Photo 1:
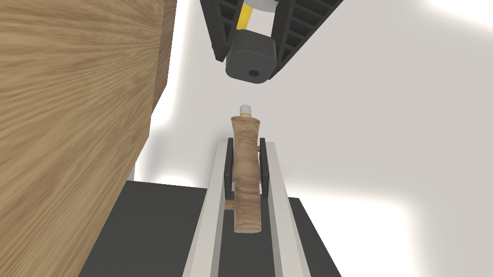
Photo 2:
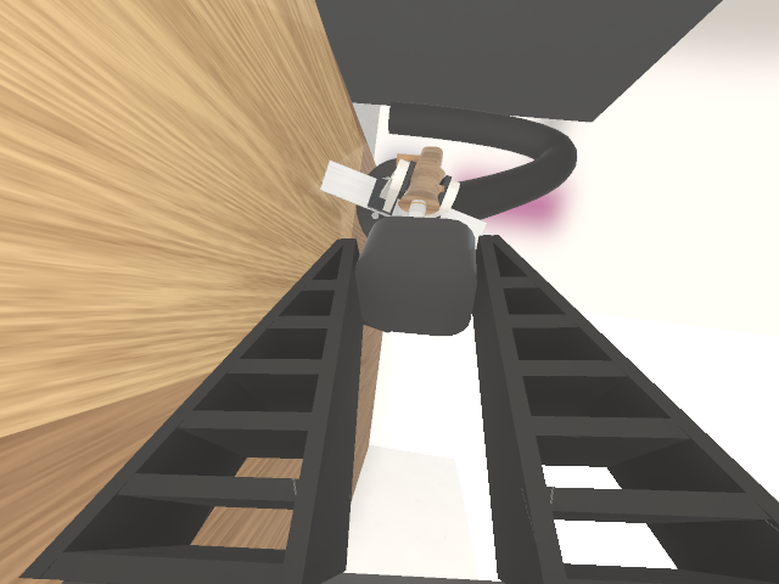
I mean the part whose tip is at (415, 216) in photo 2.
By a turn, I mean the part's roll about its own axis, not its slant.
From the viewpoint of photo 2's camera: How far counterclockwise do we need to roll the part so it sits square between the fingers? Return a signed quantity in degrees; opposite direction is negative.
-17.7
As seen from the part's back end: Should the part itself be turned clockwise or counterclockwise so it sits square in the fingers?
Counterclockwise
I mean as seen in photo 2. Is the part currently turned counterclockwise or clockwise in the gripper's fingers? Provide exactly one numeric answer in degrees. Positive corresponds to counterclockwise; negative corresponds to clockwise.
17.7
